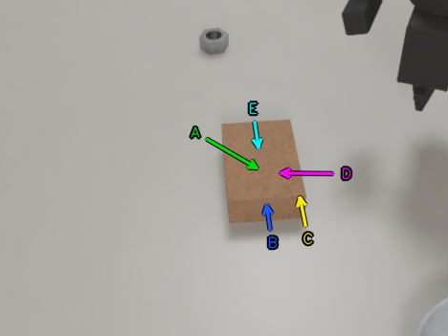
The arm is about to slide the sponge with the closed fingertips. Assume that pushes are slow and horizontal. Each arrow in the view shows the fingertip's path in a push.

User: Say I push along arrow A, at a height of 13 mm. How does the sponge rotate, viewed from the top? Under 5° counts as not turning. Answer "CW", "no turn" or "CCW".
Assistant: CW
